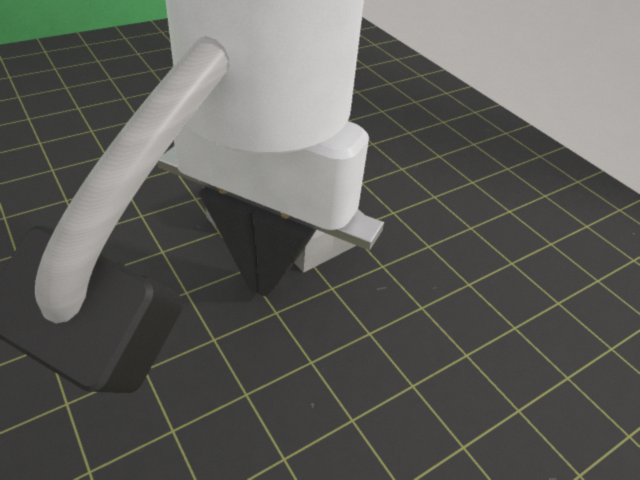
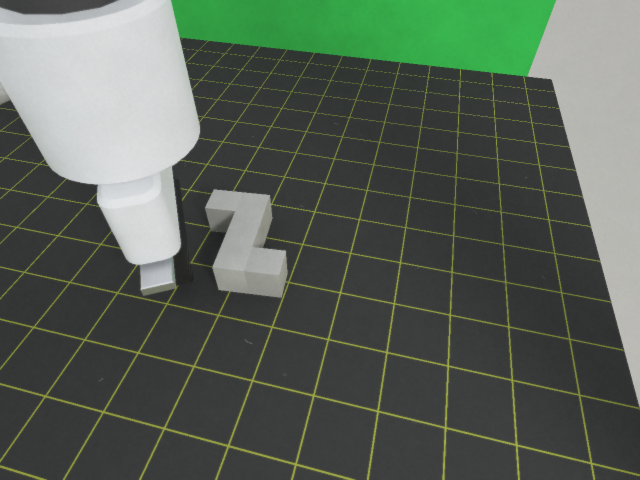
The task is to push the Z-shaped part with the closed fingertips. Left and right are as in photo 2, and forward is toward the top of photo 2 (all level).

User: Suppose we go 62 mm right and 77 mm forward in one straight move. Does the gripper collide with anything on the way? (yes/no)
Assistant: yes
